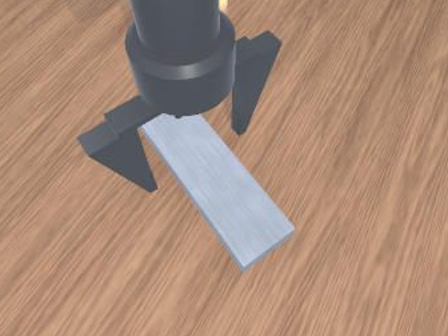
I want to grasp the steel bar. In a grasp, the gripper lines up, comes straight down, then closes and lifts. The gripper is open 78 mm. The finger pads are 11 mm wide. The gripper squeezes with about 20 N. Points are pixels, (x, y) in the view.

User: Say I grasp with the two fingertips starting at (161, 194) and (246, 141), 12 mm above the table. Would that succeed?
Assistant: Yes
